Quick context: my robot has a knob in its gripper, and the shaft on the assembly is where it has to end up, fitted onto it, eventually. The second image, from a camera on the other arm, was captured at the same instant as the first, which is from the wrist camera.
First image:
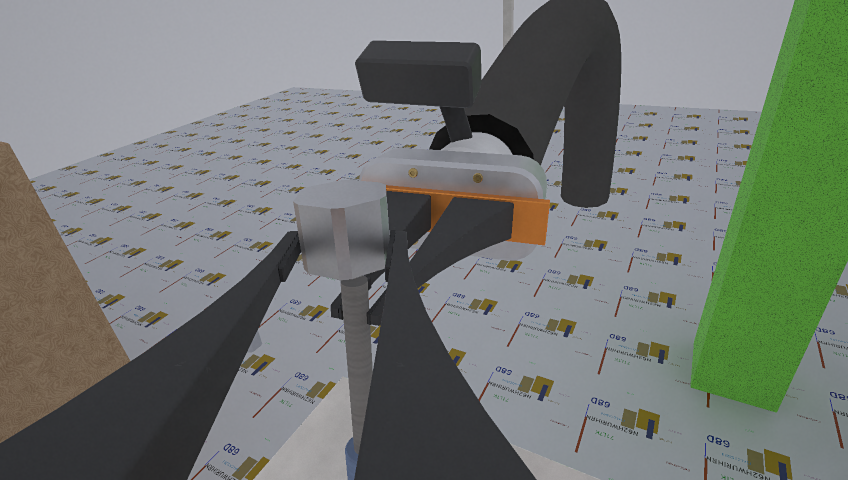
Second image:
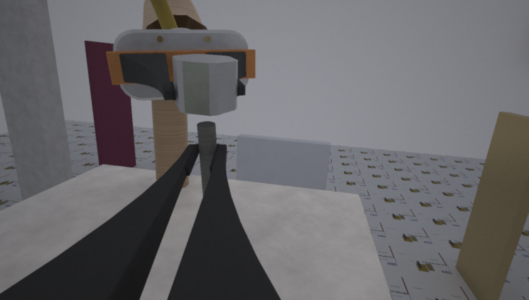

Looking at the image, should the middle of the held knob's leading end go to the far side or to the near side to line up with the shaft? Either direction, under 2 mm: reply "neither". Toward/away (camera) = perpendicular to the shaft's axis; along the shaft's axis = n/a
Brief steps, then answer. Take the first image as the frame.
The first image: leading end at x=349, y=259, shaft at x=354, y=280
The second image: leading end at x=206, y=106, shaft at x=206, y=124
Let g be the gap along the axis, d the offset away from the first image's camera, and s the offset to the right in the first image
s ≈ -1.0 mm
In the first image it looks 6.4 mm out along the axis: 0.89 g + 0.46 d = 6.4
In the second image it looks 7.8 mm out along the axis: 0.94 g - 0.33 d - 0.1 s = 7.8
Solving: g = 7.8 mm, d = -1.2 mm
So: neither

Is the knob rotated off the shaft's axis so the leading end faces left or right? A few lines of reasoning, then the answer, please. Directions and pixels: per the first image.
Leading end at x=349, y=259
20 mm back along its center line: x=341, y=195
If it were straight, that would be at x=344, y=195
The difference has a component of 2.8 px left
At about 3.59 px/mm, that's 2.8 / 3.59 = 0.8 mm
Its tail end leans asin(0.8 / 20) = 2° that way, so its leading end points right
So: Right
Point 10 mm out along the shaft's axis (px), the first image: x=352, y=250
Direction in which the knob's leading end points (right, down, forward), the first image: [0.04, 0.92, 0.39]
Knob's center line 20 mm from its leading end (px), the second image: x=205, y=60
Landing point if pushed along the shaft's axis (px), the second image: x=207, y=123
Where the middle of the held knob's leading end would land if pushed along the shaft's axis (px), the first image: x=350, y=282

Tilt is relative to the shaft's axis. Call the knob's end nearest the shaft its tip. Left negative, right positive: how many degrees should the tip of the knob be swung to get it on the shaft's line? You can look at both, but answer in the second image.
2°

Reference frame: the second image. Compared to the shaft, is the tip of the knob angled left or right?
Left.
